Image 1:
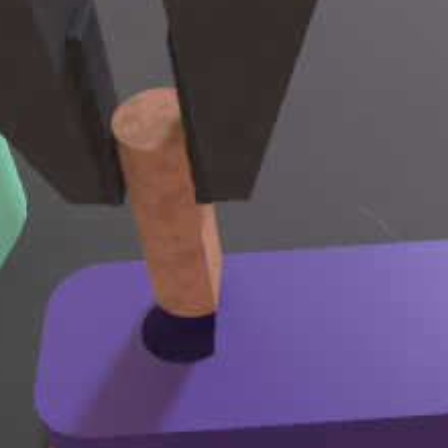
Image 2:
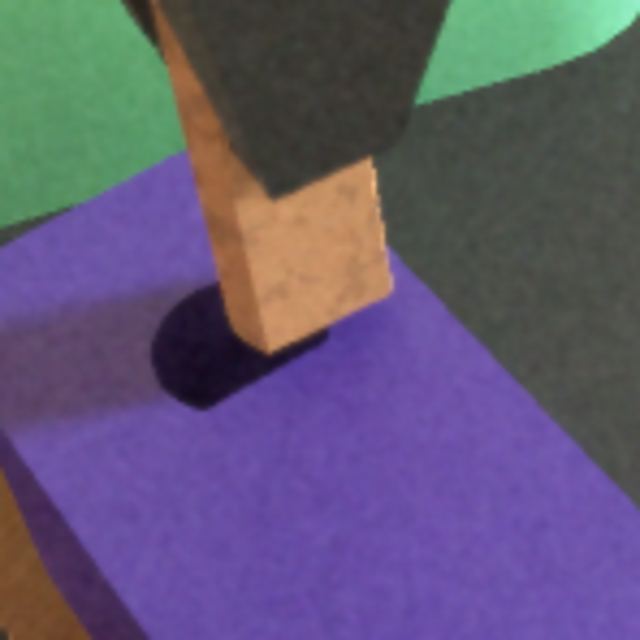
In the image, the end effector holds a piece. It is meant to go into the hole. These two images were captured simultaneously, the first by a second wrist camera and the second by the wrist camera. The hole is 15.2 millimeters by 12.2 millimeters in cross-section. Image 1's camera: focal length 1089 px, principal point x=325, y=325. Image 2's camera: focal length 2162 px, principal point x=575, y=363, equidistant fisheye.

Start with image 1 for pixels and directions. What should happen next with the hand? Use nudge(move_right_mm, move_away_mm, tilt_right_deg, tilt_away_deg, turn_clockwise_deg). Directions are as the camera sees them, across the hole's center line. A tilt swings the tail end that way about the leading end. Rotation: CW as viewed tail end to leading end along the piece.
nudge(-2.7, -6.1, 0, -1, -4)
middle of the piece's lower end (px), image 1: x=195, y=285
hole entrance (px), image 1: x=187, y=327
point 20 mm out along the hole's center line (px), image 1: x=168, y=241
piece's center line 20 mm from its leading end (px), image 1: x=176, y=194
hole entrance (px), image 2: x=238, y=343
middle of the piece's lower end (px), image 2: x=308, y=293
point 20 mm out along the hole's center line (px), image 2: x=193, y=174
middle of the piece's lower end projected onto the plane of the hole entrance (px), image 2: x=313, y=316
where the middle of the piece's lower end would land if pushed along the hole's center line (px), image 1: x=197, y=296
